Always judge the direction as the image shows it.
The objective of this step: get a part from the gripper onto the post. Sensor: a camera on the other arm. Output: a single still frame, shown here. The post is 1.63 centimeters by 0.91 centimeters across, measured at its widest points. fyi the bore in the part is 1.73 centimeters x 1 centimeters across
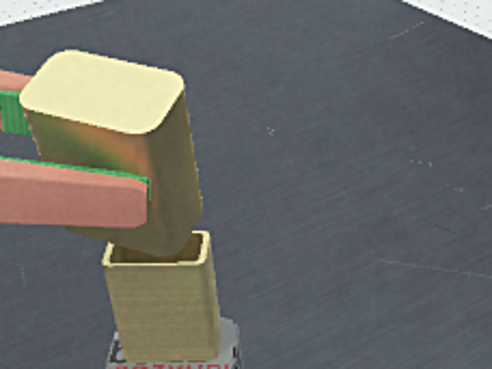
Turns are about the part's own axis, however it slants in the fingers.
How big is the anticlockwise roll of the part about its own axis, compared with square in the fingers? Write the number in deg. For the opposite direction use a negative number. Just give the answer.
-18
